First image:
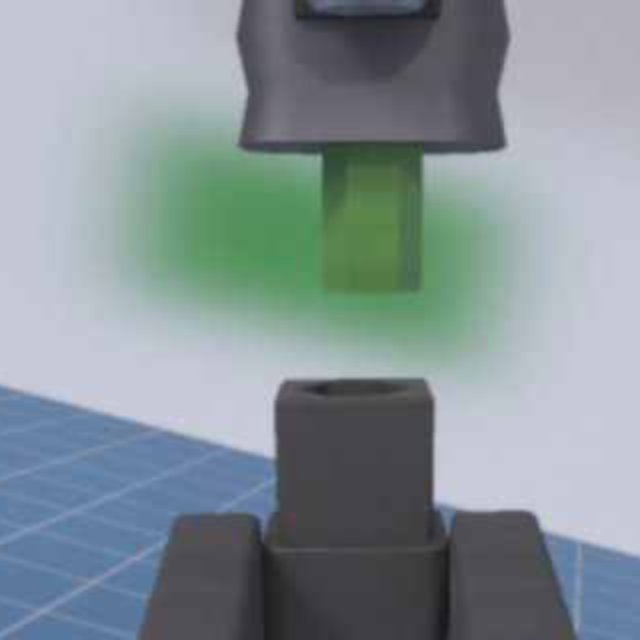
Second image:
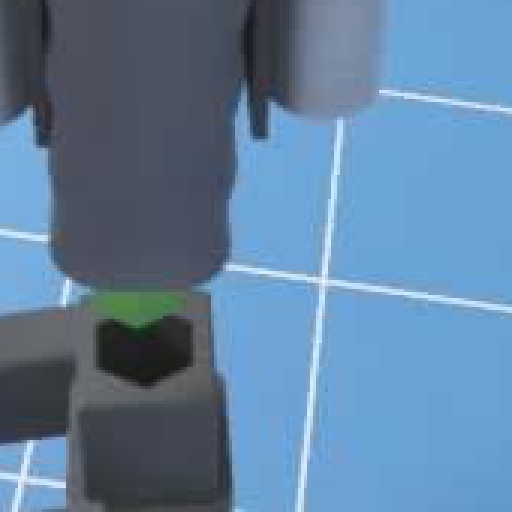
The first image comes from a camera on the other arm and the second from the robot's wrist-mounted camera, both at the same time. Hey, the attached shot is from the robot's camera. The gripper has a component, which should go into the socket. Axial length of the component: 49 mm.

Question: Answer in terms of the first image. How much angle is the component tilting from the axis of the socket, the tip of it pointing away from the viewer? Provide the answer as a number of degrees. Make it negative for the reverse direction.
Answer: -3
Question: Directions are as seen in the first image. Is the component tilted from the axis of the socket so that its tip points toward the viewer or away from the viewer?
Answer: Toward
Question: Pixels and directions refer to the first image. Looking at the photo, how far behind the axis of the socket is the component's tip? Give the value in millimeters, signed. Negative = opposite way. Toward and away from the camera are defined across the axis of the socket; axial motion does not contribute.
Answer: -1
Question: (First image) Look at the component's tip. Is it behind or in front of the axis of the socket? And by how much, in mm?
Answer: In front, 1 mm
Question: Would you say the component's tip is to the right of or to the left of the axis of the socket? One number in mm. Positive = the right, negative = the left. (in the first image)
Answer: 2
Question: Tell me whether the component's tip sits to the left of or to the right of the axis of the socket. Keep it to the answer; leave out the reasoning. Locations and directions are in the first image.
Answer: Right
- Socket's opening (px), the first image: [354, 387]
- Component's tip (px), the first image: [372, 291]
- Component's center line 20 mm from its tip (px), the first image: [372, 42]
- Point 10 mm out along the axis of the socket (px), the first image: [352, 272]
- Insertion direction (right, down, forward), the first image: [0.01, 0.95, 0.31]
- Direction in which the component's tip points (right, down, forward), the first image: [0.00, 0.97, 0.26]
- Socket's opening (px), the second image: [145, 343]
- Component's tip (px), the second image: [136, 292]
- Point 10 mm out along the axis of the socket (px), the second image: [142, 264]
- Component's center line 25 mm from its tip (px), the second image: [143, 62]
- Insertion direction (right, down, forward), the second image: [0.00, 0.81, 0.59]
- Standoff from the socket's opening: 8 mm
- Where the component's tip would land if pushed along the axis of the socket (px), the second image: [139, 358]
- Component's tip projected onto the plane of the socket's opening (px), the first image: [372, 388]
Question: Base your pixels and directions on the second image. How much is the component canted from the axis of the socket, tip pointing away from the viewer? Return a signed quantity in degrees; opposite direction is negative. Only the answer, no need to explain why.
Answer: 1
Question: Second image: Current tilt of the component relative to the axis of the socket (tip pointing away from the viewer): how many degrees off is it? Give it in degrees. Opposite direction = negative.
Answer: 1
